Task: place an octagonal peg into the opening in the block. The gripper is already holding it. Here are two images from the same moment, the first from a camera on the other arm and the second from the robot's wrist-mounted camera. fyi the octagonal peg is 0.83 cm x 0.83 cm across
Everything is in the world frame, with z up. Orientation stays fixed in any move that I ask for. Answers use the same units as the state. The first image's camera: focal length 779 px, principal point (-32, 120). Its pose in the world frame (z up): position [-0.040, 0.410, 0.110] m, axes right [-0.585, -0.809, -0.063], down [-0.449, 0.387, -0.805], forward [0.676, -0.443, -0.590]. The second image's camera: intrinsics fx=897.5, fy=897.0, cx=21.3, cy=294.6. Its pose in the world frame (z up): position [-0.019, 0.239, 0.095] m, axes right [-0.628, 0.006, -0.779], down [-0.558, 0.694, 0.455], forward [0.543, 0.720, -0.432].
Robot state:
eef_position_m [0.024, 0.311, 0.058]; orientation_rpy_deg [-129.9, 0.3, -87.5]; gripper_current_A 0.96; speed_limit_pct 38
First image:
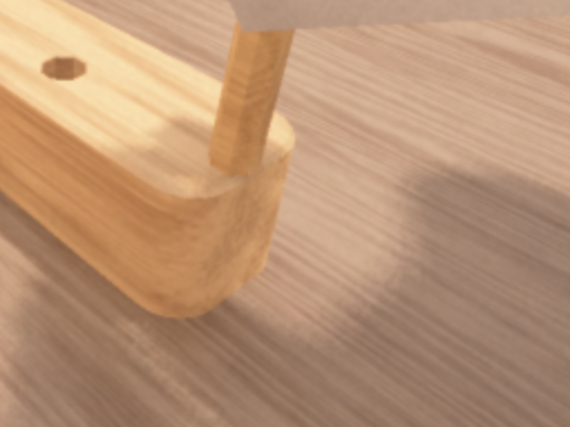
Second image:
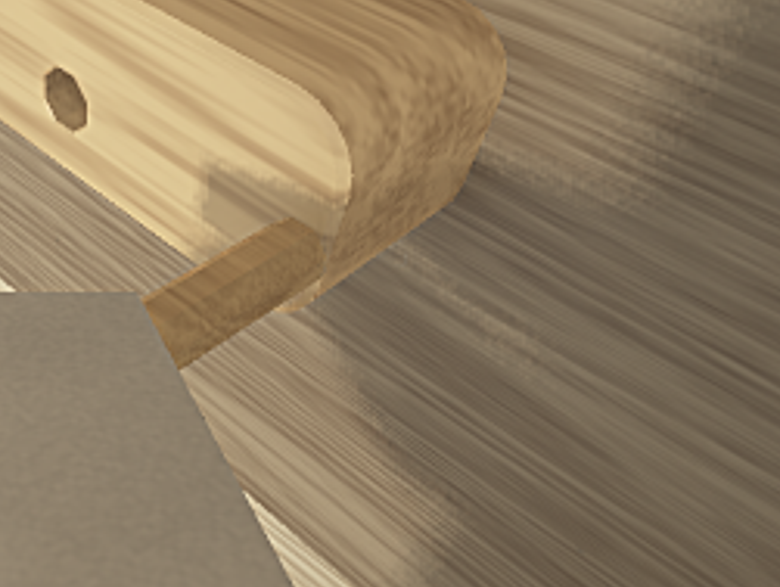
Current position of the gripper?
[0.024, 0.311, 0.058]
